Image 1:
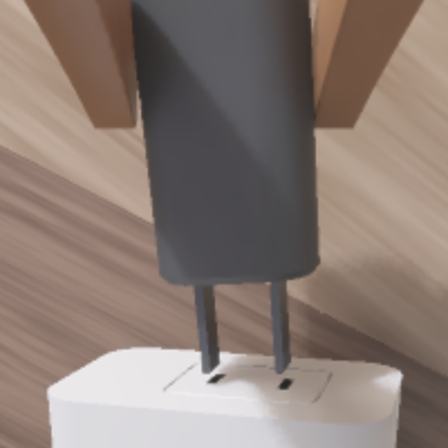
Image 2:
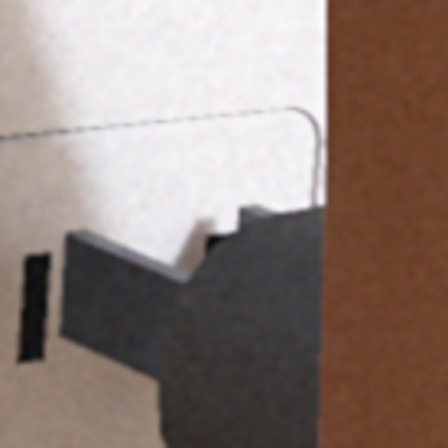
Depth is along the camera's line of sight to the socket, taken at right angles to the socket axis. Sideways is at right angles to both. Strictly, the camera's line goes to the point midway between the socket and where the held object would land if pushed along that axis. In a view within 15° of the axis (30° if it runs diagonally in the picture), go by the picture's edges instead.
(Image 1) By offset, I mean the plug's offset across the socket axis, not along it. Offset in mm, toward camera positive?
3 mm
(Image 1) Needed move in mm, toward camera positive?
-3 mm
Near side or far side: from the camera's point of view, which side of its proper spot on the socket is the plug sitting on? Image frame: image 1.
Near side
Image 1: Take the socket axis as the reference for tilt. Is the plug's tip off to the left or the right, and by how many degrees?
The right, 5°
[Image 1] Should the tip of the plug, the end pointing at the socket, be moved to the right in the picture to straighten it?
No
